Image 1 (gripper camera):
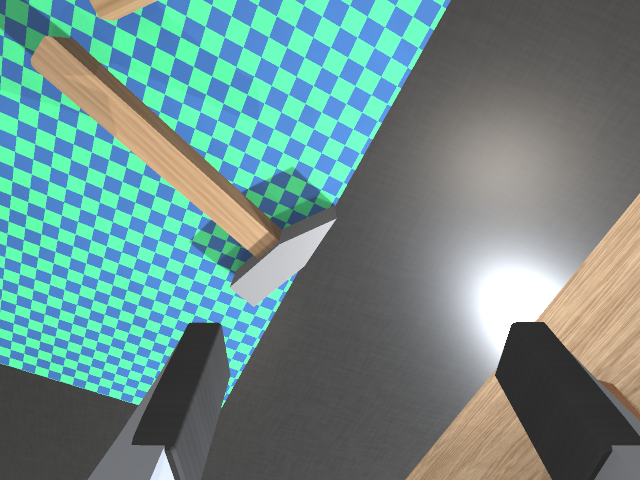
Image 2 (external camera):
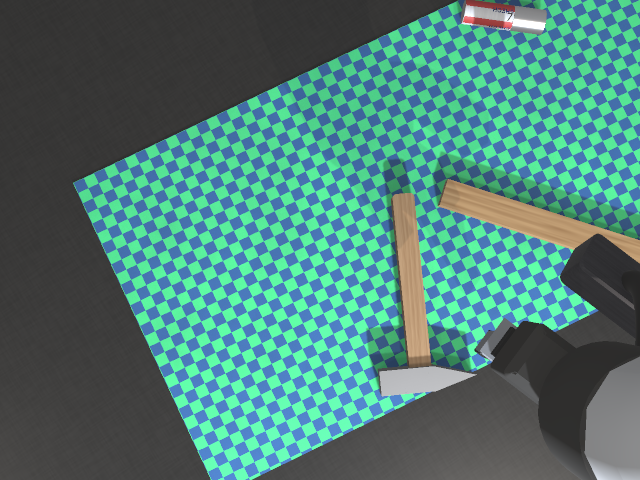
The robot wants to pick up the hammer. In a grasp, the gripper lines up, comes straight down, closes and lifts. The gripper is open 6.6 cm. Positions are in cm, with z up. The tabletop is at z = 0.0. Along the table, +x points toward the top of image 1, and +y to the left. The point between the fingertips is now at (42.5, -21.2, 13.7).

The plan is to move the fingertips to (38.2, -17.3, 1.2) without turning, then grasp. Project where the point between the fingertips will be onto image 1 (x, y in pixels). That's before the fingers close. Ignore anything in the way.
(275, 251)

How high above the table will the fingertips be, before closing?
1.2 cm

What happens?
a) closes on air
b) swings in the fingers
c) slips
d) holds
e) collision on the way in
d
